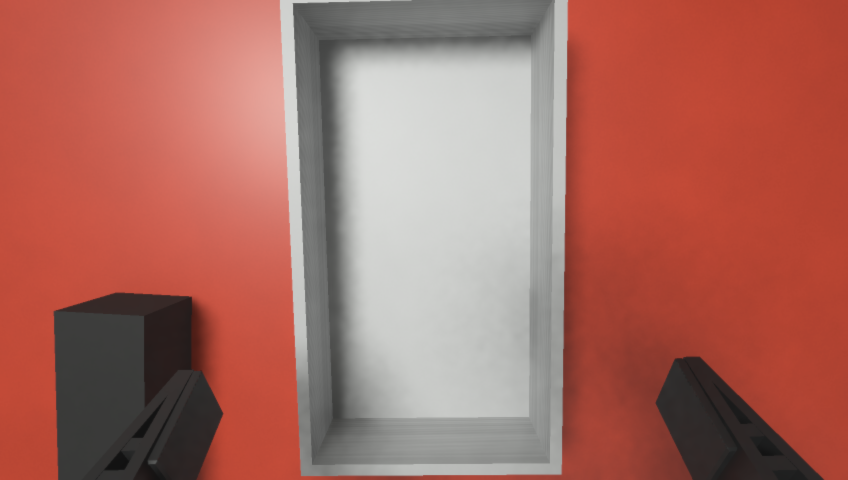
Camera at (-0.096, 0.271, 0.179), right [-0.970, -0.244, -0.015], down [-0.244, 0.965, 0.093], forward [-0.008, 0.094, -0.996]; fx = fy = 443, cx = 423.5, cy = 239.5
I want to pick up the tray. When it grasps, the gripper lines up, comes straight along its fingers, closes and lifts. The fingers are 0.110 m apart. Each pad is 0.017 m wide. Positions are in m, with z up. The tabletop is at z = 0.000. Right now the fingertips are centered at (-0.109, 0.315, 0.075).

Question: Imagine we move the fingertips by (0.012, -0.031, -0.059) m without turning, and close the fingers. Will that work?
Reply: Yes.
